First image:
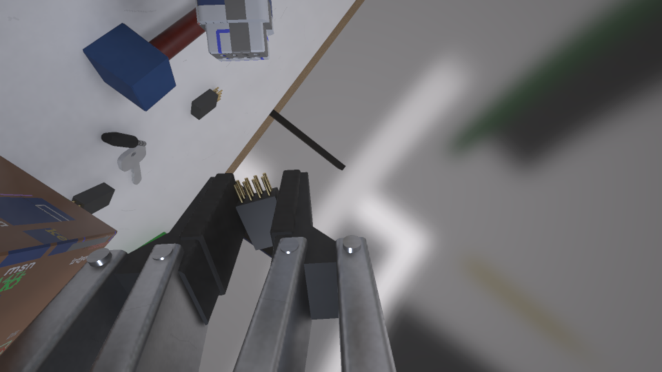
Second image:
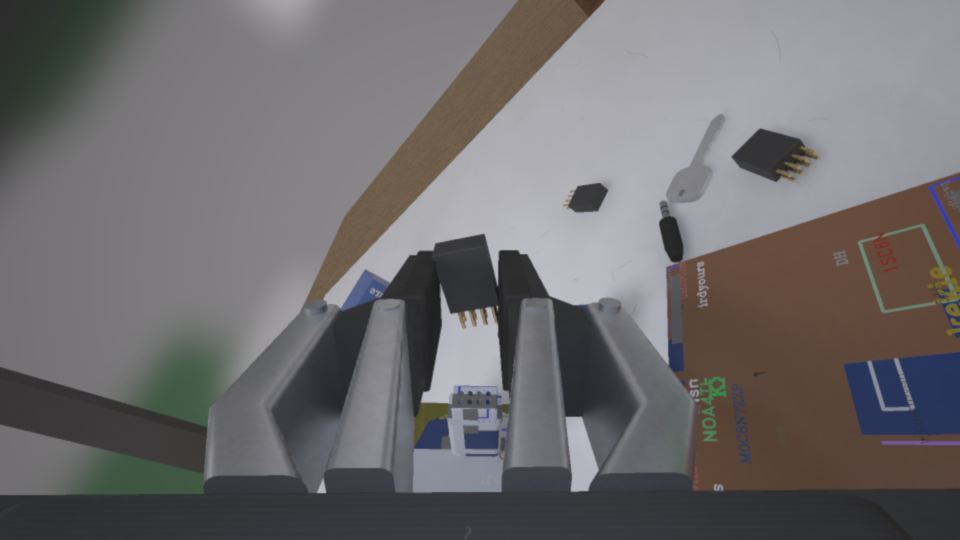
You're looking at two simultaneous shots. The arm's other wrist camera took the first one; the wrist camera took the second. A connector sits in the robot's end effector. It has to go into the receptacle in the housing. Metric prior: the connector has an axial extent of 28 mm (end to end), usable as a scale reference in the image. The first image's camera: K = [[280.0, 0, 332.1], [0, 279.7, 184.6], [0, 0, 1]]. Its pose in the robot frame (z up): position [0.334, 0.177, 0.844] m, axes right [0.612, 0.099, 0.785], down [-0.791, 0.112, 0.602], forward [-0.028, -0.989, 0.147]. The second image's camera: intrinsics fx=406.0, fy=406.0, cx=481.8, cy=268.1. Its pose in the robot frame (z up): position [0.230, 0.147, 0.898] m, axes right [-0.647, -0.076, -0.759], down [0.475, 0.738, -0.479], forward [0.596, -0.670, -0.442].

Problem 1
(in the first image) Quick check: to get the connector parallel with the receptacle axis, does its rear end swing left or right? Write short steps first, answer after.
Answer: Tip at (249, 178)
20 mm back along its center line: (268, 224)
If it were straight, that would be at (254, 231)
The difference has a component of 14.5 px right
At about 2.7 px/mm, that's 14.5 / 2.7 = 5.4 mm
Its rear end leans asin(5.4 / 20) = 16° that way, so its tip points left
So: left

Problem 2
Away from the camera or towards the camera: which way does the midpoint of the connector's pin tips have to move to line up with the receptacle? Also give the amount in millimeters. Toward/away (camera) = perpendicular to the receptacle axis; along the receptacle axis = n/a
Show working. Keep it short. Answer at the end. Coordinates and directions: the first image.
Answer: The first image: tip at (249, 178), receptacle at (241, 56)
The second image: tip at (480, 321), receptacle at (474, 397)
Let g be the gap along the axis, d the offset away from the first image's camera, and s the offset to the right in the first image
s ≈ -1.3 mm
In the first image it looks 40.3 mm out along the axis: 0.97 g + 0.25 d = 40.3
In the second image it looks 22.9 mm out along the axis: 0.48 g + 0.84 d + 0.27 s = 22.9
Solving: g = 40.4 mm, d = 4.6 mm
So: towards, 4.6 mm

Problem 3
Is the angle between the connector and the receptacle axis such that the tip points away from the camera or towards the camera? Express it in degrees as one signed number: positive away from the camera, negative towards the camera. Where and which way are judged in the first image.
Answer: -10

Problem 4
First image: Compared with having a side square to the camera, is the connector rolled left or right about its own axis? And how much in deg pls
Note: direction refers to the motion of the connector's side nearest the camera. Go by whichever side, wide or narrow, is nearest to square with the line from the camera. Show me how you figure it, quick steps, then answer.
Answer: Across its tip, its midline runs from (234, 182) to (264, 174)
Square to the camera, that would run from (233, 184) to (264, 172)
So it's rolled about 19° left
So: left, 19°

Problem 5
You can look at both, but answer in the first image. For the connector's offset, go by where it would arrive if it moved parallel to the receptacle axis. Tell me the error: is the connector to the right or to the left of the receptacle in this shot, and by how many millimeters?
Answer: To the left, 1.3 millimeters

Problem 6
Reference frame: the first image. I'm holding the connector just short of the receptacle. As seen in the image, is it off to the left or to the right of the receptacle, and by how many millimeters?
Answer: To the left, 1.3 mm
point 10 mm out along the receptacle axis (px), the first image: (244, 89)
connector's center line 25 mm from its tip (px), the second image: (461, 253)
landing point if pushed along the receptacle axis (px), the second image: (481, 387)
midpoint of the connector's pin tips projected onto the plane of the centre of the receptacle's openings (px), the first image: (237, 60)
